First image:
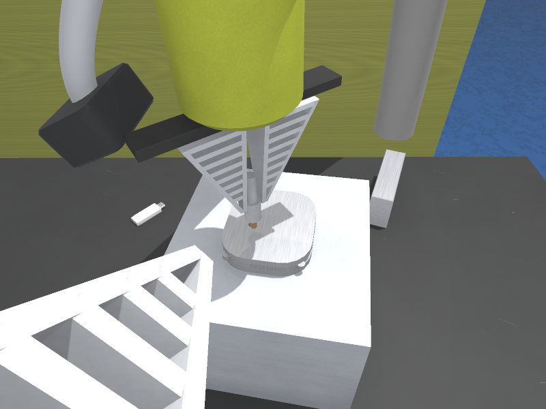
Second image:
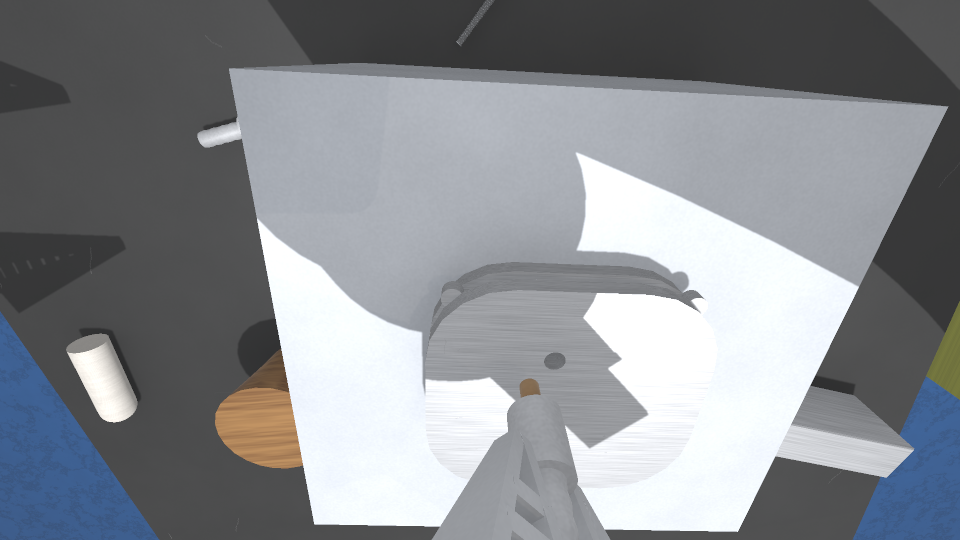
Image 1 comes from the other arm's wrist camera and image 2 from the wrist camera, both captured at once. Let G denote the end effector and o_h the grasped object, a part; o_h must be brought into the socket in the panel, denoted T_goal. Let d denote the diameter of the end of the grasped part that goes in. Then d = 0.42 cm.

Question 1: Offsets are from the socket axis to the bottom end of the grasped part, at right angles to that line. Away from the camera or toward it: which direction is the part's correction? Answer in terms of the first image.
Away from the camera.
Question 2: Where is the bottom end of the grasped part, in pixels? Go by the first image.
(253, 226)
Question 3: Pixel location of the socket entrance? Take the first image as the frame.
(251, 224)
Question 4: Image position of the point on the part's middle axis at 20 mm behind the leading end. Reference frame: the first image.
(252, 204)
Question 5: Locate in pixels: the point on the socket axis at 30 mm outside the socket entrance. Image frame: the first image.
(249, 191)
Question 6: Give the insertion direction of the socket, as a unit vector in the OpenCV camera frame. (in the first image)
[0.02, 0.72, 0.69]
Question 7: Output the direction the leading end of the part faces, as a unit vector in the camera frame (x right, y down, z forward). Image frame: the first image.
[0.02, 0.72, 0.69]
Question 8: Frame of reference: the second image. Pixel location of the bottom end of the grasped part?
(529, 385)
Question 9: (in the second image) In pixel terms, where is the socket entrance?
(554, 361)
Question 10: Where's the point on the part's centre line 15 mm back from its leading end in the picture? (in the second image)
(538, 441)
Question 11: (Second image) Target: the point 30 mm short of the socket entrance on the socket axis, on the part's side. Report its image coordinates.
(586, 478)
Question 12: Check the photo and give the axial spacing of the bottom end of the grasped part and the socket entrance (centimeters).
0.51 cm
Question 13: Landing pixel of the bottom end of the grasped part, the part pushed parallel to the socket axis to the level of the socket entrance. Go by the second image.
(526, 370)
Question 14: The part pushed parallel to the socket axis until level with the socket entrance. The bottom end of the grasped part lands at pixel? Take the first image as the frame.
(254, 231)
